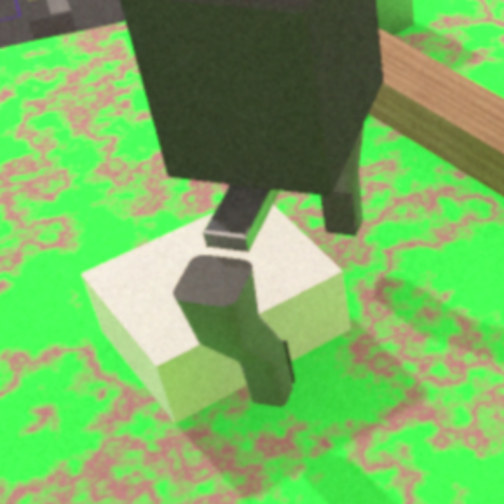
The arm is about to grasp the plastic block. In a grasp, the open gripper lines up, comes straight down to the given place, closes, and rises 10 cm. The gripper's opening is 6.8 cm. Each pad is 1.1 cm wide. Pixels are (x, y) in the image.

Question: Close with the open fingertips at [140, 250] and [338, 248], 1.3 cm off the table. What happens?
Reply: It slips out as the fingers close.
